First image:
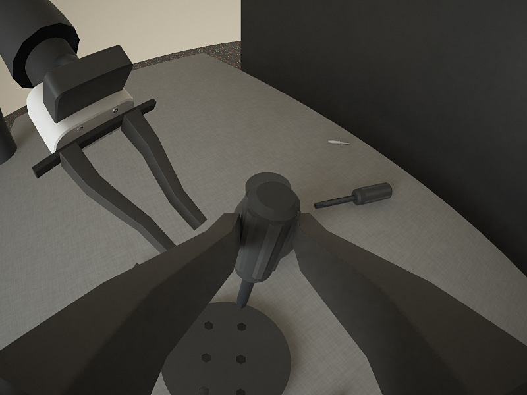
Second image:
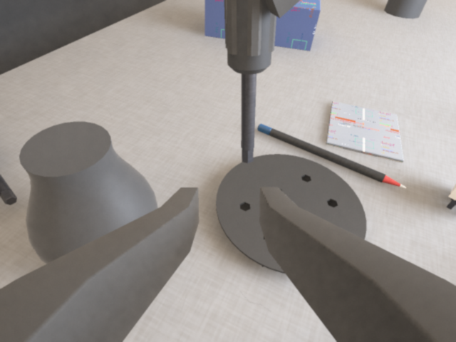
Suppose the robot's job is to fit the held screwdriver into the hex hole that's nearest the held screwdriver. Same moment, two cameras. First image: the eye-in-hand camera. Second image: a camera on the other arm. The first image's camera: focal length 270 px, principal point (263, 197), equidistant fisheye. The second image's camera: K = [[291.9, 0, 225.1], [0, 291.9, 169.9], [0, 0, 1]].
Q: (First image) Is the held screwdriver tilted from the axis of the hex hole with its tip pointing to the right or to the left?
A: Left
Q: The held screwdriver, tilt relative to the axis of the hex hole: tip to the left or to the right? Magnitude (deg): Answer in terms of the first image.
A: Left, 8.9 deg
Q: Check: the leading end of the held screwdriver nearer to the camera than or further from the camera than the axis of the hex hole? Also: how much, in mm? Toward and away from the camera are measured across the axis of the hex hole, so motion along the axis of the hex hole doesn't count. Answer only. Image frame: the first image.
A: Further, 3 mm
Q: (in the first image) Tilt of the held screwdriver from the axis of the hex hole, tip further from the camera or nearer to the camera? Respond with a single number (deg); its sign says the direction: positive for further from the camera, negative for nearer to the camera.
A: 1.4
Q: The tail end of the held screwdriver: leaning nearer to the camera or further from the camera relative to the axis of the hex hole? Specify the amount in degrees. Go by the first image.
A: Nearer, 1.4 deg
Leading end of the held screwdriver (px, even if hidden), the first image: (240, 304)
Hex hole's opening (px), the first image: (241, 326)
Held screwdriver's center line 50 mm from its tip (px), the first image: (250, 274)
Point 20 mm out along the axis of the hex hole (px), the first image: (240, 320)
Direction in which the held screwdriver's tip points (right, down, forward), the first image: [-0.19, 0.69, 0.70]
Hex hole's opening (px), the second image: (245, 206)
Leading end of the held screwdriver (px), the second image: (247, 160)
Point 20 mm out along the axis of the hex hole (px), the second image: (247, 189)
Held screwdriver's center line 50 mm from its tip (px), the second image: (248, 84)
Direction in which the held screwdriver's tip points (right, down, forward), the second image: [0.03, 0.79, 0.61]
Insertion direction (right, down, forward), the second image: [-0.05, 0.70, 0.71]
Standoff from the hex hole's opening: 49 mm
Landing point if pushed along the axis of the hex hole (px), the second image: (240, 207)
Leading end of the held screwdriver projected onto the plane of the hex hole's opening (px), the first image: (243, 323)
